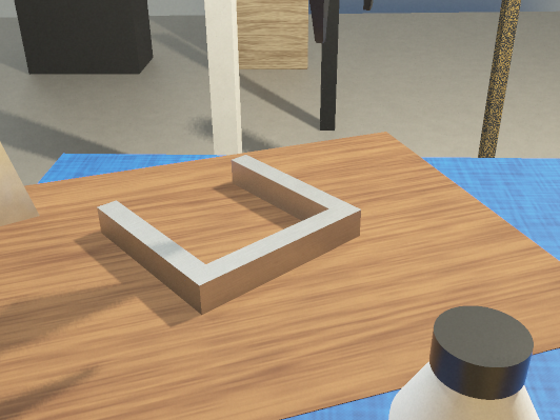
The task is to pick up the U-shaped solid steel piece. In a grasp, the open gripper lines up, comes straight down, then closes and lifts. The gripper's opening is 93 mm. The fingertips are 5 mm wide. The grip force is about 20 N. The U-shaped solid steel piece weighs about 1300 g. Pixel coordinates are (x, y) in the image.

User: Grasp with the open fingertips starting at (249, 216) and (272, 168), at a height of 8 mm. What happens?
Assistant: It swings in the fingers, since they grip too far from its center of mass.
